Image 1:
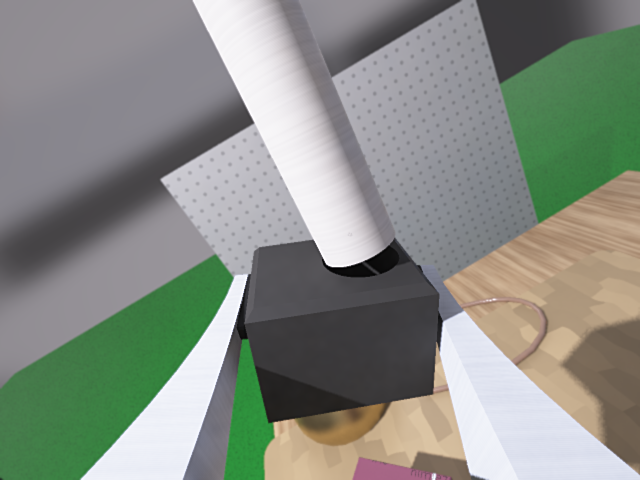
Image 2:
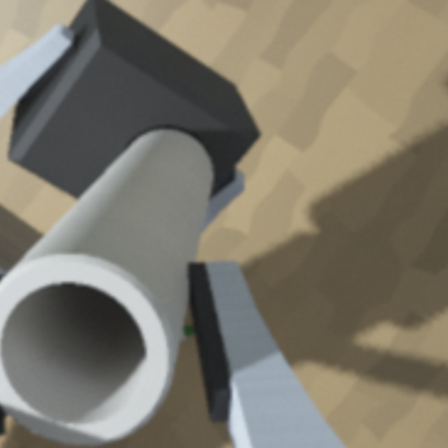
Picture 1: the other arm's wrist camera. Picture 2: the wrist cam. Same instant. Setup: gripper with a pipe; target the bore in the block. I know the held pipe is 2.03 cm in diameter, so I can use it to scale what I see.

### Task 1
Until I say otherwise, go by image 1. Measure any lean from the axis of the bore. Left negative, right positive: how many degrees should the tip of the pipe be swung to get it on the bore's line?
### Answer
-20°
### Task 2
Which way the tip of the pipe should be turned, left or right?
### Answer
It should be turned to the left.
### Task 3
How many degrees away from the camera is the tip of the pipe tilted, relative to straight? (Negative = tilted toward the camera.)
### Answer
-3°
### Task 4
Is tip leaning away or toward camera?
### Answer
toward
